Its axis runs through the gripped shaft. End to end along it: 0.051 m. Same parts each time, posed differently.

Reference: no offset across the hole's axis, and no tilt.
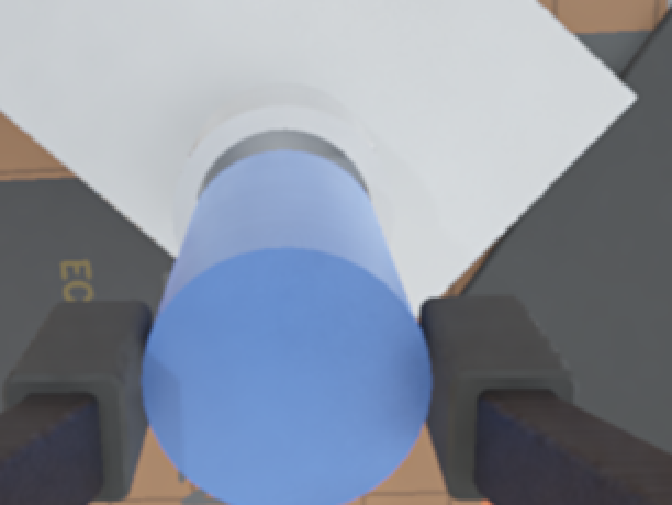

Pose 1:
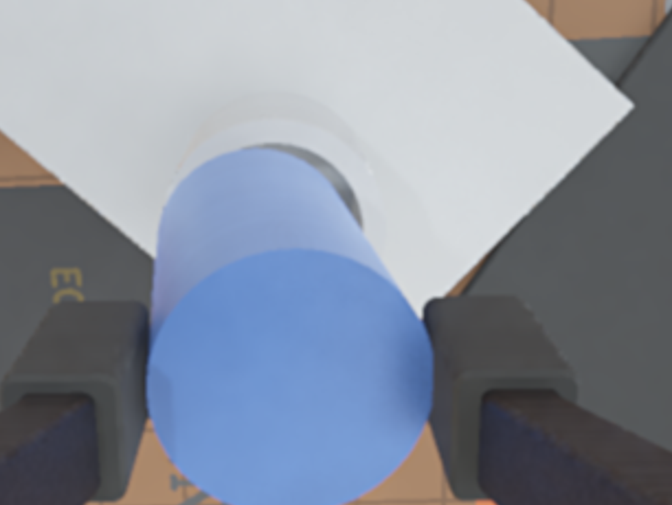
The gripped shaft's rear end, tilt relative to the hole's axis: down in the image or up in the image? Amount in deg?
0°
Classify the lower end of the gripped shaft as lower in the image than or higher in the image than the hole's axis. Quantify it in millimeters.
higher, 2 mm
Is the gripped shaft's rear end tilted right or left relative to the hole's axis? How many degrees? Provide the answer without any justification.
right, 5°
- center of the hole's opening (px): (272, 232)

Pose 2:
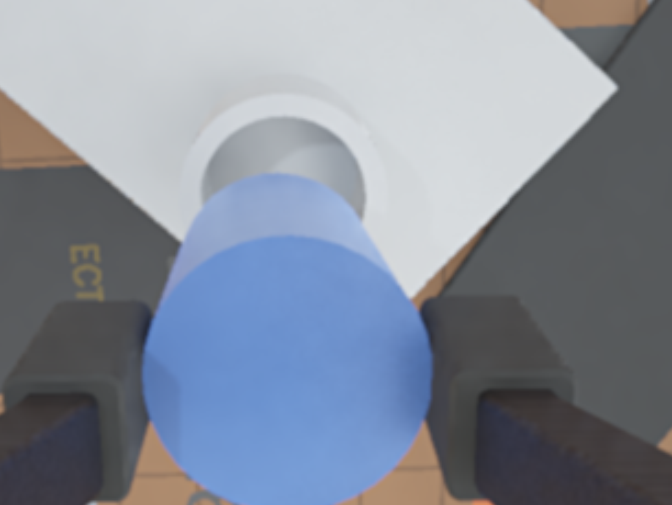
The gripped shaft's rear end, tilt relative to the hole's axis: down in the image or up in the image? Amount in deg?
up, 5°
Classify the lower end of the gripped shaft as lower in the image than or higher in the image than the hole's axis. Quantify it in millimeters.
lower, 4 mm
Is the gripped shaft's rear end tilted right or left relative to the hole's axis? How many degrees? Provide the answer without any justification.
right, 1°
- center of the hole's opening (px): (282, 199)

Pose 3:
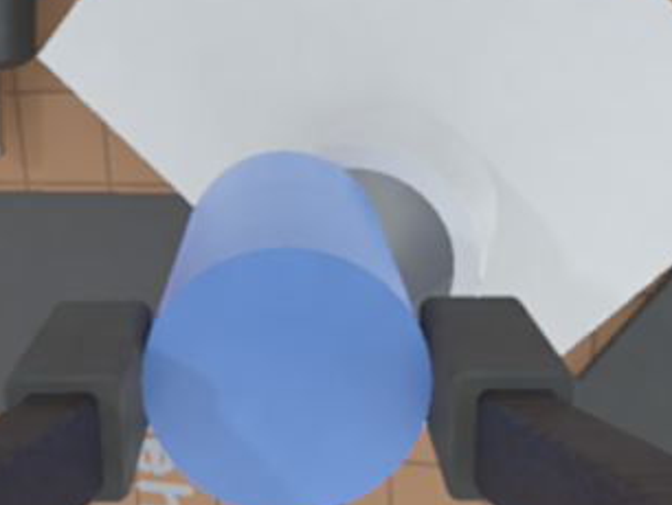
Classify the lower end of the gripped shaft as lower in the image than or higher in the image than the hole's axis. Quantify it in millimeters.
higher, 3 mm
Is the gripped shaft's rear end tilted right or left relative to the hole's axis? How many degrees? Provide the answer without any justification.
right, 15°
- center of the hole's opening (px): (356, 263)

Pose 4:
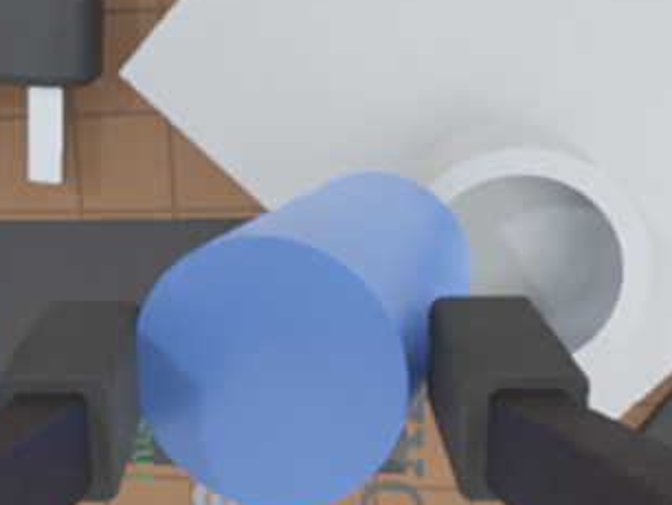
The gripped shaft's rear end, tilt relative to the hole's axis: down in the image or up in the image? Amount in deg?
up, 2°
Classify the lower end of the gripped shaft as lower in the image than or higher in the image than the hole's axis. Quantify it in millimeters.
0 mm
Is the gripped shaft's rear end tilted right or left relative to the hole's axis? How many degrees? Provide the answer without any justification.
left, 8°
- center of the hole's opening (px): (518, 273)
